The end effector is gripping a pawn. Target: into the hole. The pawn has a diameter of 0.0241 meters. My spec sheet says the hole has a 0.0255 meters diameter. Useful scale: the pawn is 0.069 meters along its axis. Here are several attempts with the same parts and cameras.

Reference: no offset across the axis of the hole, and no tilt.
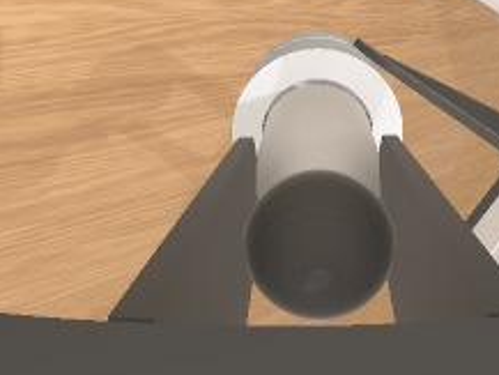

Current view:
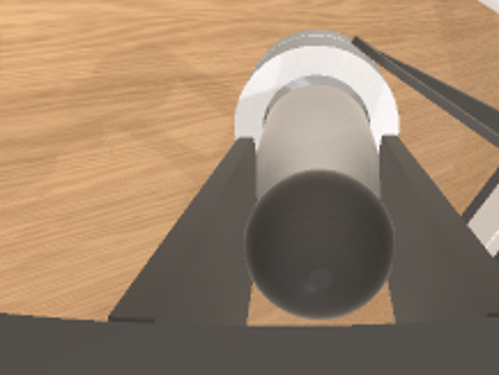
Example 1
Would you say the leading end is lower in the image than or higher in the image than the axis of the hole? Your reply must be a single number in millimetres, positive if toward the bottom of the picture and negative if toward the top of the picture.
-0.1

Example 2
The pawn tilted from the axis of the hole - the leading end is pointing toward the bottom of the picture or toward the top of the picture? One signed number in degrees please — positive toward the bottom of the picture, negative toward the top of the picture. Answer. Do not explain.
0
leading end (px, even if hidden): (316, 136)
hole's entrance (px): (316, 127)
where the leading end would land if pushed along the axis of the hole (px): (316, 127)

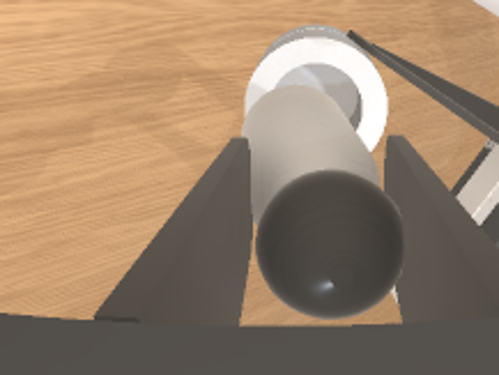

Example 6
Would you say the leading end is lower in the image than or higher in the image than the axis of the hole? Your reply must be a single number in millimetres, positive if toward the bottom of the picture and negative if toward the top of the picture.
-1.1

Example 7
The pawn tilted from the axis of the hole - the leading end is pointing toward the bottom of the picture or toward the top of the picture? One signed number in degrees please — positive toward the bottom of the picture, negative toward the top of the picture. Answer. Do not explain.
0
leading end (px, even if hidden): (294, 136)
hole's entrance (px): (316, 108)
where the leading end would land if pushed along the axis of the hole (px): (298, 104)

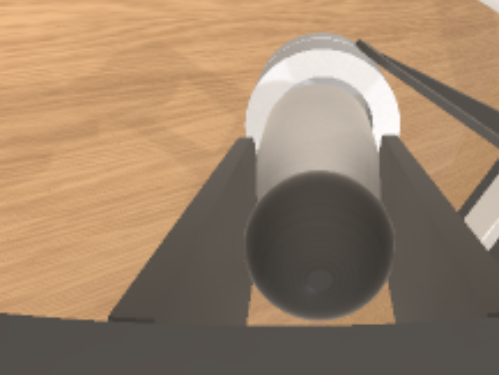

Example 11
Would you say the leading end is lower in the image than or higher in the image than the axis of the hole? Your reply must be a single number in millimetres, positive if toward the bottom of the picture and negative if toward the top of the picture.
-2.6

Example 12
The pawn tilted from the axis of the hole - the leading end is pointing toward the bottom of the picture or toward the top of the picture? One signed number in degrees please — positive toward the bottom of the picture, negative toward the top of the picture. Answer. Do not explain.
0
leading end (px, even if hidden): (317, 135)
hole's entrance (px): (322, 126)
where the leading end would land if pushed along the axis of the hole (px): (317, 116)

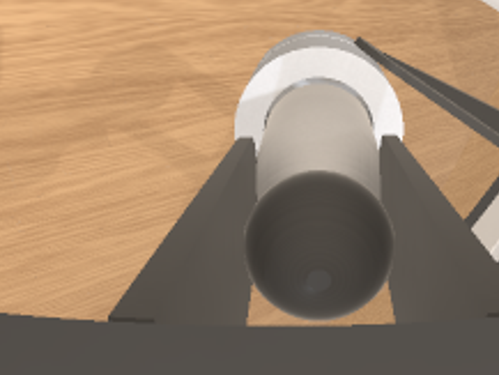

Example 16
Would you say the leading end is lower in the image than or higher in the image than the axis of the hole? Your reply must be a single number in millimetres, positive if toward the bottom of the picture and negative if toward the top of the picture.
-0.1

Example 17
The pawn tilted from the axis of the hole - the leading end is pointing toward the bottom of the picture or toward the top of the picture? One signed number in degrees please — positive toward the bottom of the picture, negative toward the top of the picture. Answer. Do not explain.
0
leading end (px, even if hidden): (318, 135)
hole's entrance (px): (318, 131)
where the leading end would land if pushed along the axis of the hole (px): (318, 131)

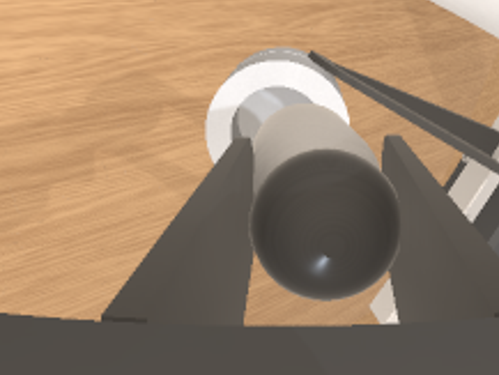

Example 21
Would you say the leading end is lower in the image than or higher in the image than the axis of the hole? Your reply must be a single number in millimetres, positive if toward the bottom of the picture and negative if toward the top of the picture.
-1.4

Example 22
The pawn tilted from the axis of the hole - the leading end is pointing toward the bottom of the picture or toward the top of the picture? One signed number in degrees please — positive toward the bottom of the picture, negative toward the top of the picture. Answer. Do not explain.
5
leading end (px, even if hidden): (304, 155)
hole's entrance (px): (277, 132)
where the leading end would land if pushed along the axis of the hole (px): (304, 127)

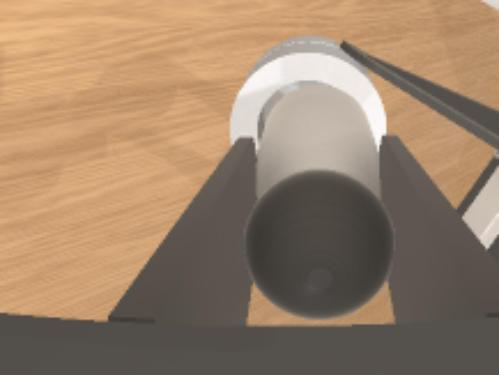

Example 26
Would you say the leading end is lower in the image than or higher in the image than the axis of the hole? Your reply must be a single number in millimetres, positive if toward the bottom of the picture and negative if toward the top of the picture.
-2.7

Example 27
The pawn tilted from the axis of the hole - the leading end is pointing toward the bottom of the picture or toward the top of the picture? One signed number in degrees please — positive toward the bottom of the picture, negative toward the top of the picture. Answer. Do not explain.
0
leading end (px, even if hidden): (317, 136)
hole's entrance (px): (308, 130)
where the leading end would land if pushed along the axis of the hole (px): (317, 120)

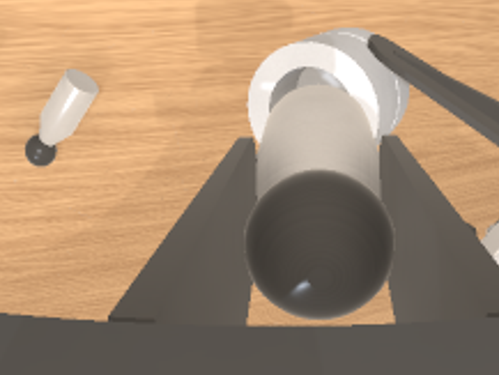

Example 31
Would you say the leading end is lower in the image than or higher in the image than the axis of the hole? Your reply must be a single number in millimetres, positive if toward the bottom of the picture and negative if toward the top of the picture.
-3.2
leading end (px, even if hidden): (317, 136)
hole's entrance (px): (310, 112)
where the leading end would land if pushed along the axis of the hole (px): (360, 104)
